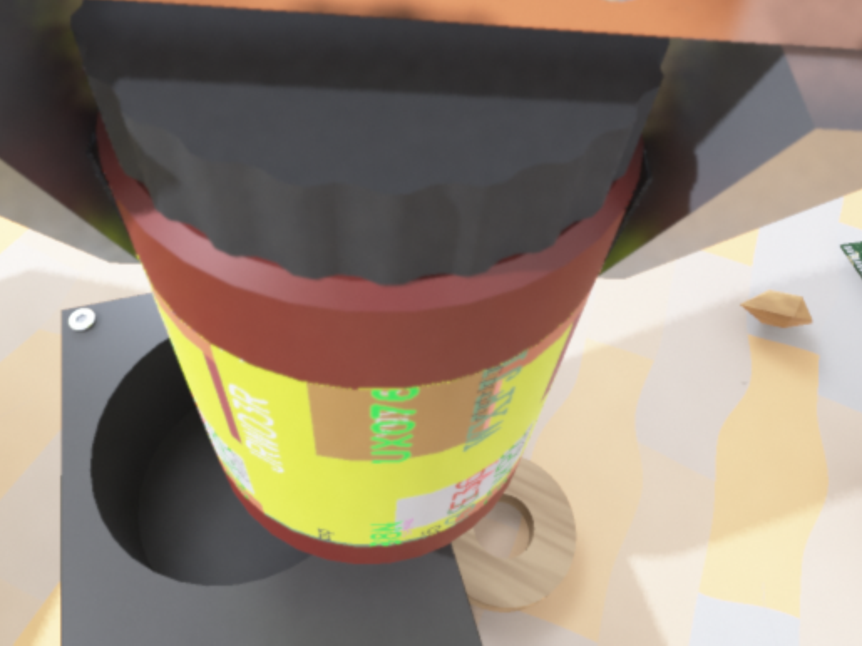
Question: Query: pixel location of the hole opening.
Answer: [241, 432]
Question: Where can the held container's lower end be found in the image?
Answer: [374, 405]
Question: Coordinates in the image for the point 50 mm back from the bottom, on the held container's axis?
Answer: [378, 259]
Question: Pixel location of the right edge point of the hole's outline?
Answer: [378, 402]
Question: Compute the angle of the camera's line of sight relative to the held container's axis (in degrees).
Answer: 27.0°
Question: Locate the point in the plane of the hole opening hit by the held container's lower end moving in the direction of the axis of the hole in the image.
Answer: [373, 443]
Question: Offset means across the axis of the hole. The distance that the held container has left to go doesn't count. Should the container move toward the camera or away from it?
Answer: away
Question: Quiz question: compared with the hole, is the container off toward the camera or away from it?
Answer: Toward it
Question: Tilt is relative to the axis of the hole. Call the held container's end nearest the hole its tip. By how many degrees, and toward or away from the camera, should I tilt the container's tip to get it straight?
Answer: 3.6 degrees, away from the camera.
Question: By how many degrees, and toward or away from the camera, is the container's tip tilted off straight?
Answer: 3.6 degrees, toward the camera.
